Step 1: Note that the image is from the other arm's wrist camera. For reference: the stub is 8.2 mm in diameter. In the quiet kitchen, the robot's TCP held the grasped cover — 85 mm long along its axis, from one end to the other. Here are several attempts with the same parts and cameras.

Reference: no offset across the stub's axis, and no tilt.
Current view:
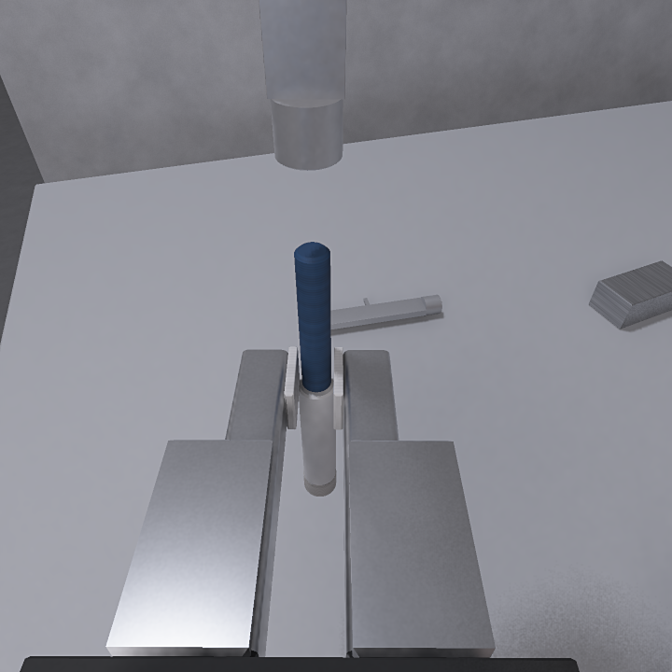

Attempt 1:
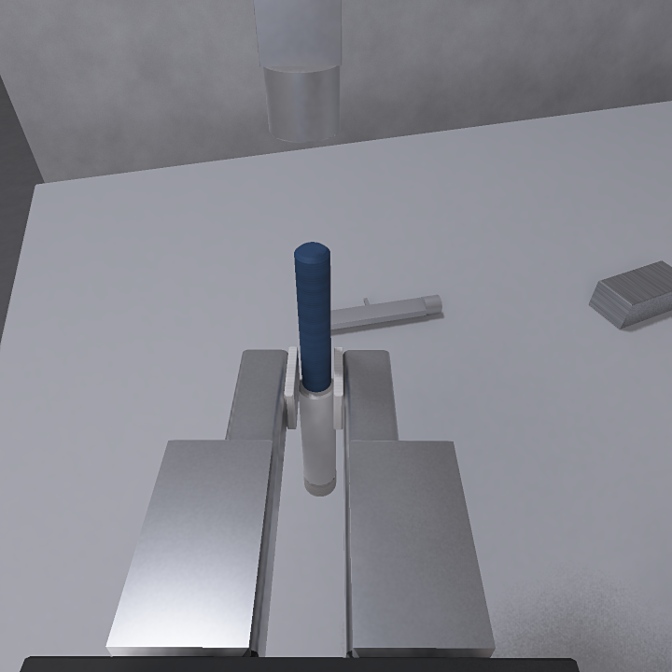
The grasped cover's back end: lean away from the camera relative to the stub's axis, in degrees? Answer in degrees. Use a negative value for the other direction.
2.2
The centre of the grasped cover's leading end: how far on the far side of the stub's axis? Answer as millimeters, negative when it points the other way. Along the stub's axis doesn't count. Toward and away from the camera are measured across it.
-1
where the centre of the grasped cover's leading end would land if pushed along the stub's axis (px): (309, 252)
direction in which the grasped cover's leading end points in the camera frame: [0.01, 0.76, 0.65]

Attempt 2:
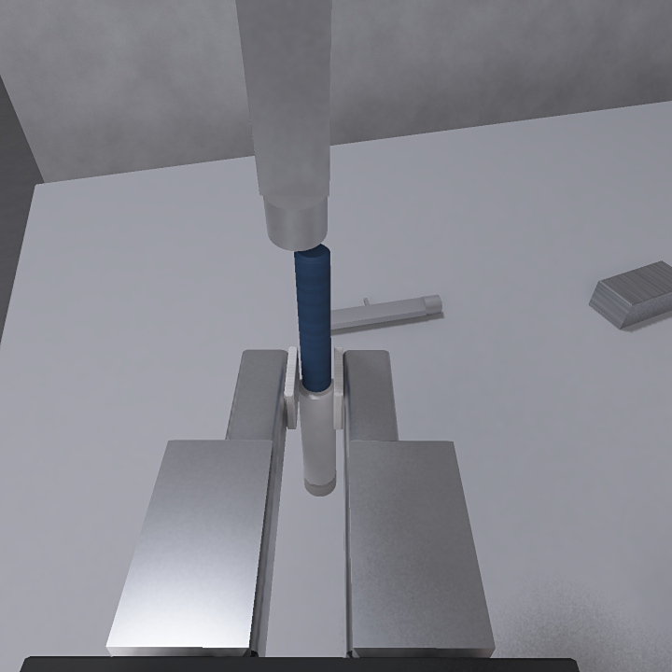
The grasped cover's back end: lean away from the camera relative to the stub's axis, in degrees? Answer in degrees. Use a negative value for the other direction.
-11.4
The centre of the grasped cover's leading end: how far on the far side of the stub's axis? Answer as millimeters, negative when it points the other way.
1
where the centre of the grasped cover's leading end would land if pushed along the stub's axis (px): (298, 246)
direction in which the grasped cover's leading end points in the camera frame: [-0.02, 0.58, 0.81]

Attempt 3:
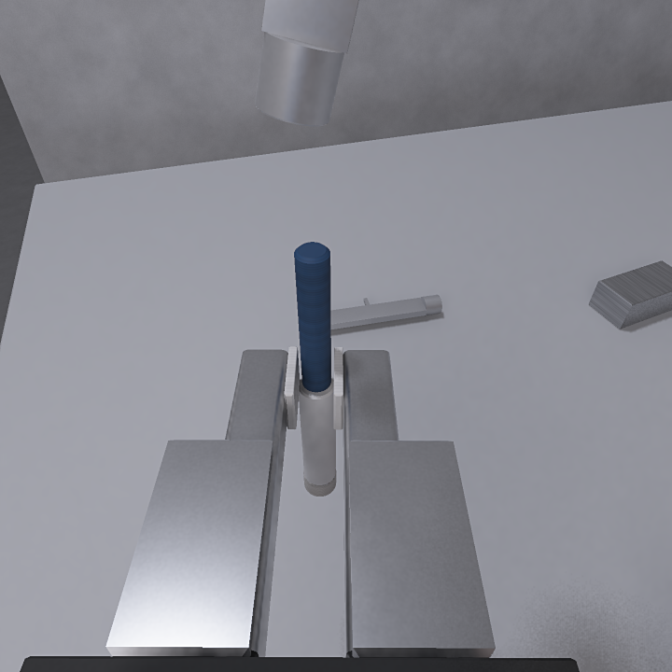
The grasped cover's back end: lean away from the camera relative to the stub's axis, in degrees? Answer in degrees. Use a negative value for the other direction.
5.4
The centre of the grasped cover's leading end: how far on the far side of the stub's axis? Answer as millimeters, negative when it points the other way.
-5
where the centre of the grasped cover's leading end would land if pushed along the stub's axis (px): (300, 264)
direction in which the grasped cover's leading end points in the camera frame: [-0.23, 0.78, 0.58]

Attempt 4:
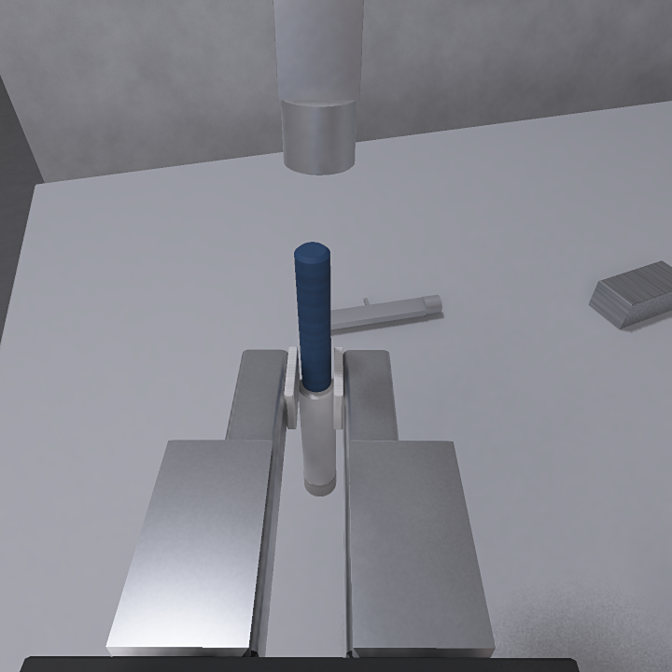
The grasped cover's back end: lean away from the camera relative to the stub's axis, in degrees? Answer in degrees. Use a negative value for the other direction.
5.6
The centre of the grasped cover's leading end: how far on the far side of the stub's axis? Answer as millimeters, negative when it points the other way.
-6
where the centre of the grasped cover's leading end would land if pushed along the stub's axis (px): (321, 264)
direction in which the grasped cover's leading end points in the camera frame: [-0.01, 0.80, 0.61]
